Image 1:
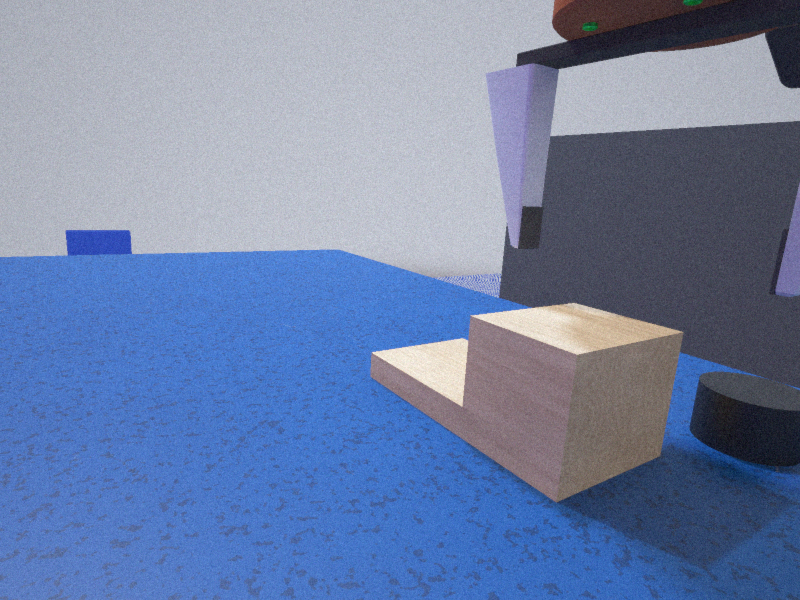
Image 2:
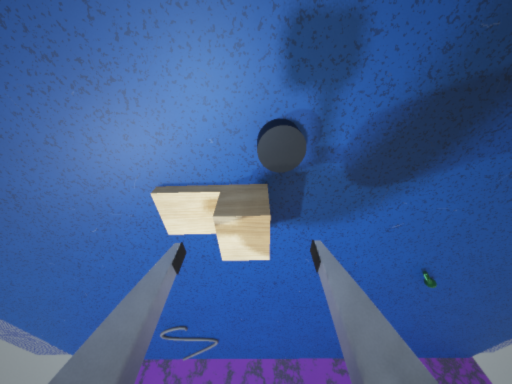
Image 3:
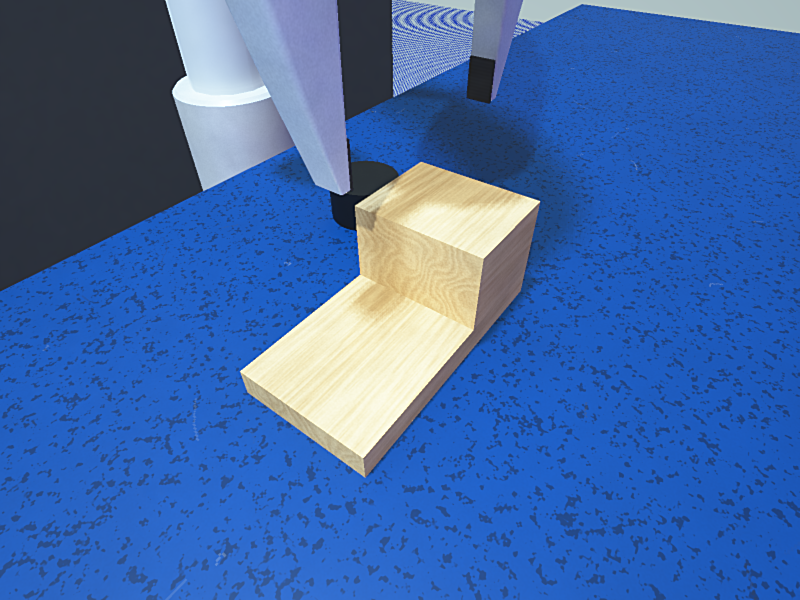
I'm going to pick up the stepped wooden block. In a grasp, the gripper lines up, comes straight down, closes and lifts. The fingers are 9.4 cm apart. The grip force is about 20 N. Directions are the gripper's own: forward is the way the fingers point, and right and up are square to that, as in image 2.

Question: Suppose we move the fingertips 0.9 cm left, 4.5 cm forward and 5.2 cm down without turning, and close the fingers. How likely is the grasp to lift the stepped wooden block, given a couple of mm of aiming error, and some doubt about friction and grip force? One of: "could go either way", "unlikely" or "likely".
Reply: could go either way
